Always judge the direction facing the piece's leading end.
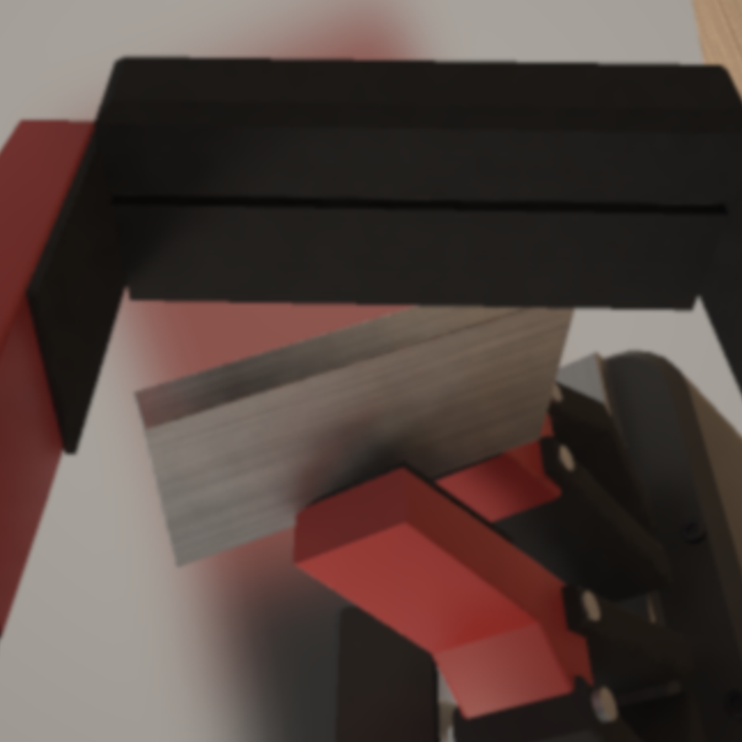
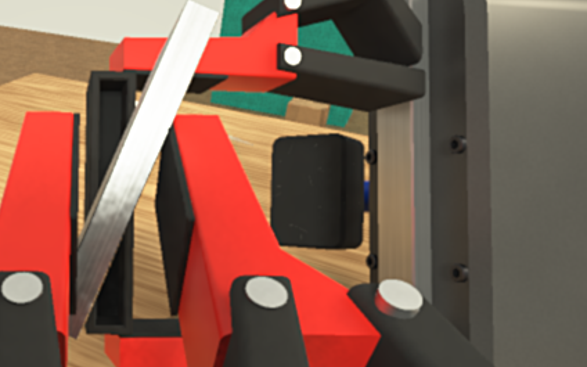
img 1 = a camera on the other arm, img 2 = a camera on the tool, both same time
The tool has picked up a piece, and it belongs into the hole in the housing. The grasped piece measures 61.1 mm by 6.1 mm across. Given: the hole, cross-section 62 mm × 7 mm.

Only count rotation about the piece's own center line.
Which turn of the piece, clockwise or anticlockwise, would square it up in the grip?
Clockwise

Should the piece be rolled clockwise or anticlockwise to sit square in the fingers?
Clockwise
